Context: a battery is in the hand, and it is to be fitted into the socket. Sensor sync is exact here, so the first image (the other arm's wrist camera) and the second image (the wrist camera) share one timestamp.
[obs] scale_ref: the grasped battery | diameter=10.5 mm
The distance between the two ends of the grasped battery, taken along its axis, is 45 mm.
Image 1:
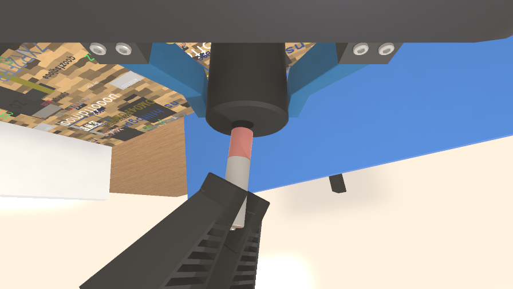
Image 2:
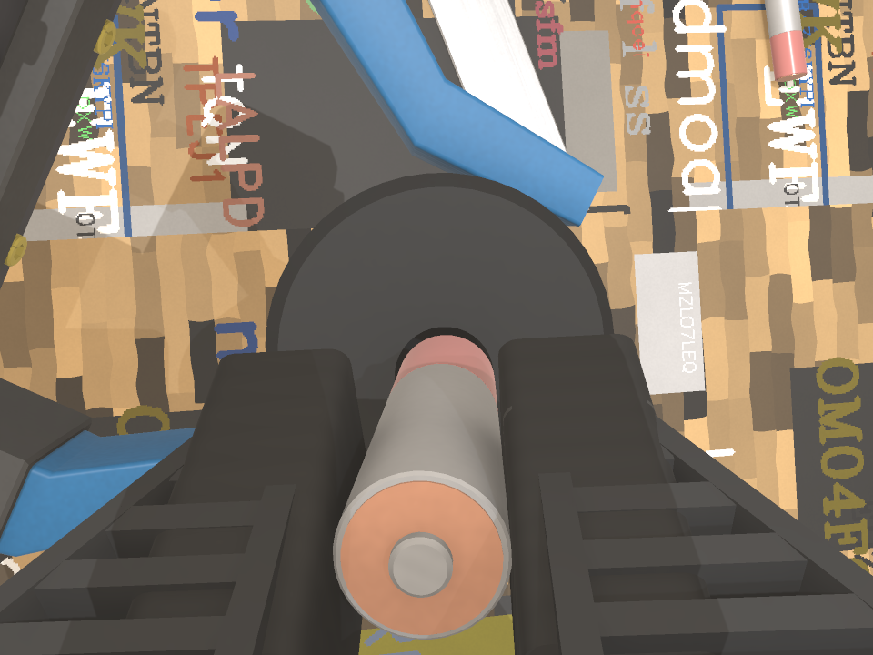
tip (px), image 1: (242, 131)
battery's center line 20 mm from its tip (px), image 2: (438, 436)
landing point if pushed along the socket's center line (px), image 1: (242, 124)

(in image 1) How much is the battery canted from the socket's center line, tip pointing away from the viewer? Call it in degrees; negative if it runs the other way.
5
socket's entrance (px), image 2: (444, 375)
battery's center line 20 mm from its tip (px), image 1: (237, 171)
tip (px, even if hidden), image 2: (446, 381)
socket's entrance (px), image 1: (242, 125)
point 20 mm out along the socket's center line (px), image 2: (461, 418)
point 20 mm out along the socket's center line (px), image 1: (241, 164)

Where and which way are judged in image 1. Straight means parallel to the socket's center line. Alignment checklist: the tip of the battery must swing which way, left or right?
left

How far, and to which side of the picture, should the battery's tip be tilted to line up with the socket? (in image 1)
5° to the left
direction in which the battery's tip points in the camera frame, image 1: [0.08, -0.91, 0.41]
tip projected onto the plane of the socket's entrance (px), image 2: (444, 375)
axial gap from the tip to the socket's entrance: 3.5 mm

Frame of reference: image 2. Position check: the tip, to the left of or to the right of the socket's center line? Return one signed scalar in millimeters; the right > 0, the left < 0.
0.0
